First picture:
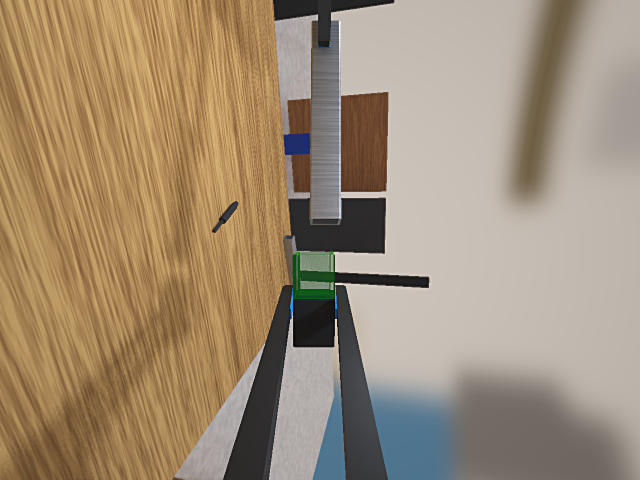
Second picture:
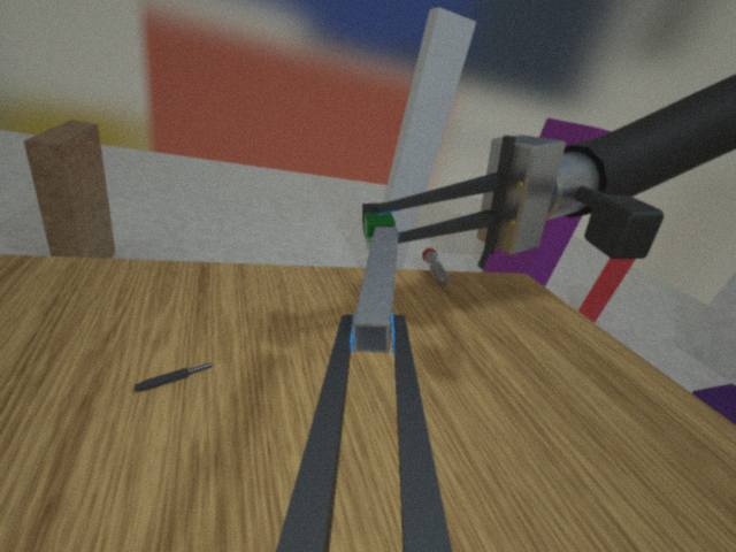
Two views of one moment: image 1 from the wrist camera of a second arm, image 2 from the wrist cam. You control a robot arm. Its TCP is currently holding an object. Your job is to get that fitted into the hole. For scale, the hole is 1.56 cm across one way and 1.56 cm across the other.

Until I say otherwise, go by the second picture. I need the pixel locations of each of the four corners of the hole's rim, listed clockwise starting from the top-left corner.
(370, 226), (392, 225), (392, 246), (370, 247)

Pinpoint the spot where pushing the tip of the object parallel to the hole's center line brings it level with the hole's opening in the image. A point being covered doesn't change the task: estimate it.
(383, 229)

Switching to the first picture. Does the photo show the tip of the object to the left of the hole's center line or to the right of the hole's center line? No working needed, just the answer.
right

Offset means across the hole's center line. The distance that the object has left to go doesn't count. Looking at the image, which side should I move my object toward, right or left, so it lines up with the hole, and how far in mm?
Left, 5.4 mm

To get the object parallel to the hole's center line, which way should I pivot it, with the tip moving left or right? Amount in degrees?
right, 0.4 degrees

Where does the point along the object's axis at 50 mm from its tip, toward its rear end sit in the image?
(325, 126)

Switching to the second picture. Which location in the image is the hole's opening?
(381, 236)

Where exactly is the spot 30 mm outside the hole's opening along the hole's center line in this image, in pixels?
(387, 255)

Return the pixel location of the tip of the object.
(386, 238)

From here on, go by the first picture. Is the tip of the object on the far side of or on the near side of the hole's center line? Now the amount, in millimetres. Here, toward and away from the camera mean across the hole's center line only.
near side, 1.5 mm

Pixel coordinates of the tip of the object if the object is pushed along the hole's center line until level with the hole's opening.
(325, 253)

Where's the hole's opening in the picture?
(314, 252)

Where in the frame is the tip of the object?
(325, 221)

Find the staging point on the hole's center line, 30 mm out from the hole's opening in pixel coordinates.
(314, 192)

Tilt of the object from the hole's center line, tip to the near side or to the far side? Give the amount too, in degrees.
near side, 11.2 degrees

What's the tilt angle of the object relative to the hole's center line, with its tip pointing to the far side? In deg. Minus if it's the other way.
-11.2

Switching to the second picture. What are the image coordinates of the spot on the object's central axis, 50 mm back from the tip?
(380, 274)

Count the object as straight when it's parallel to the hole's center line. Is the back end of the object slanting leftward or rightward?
It slants leftward.

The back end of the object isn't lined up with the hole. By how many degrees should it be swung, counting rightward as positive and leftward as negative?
+10.6°

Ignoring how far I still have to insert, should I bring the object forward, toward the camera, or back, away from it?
I should bring it back.

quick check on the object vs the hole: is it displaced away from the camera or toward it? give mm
toward the camera, 4.7 mm
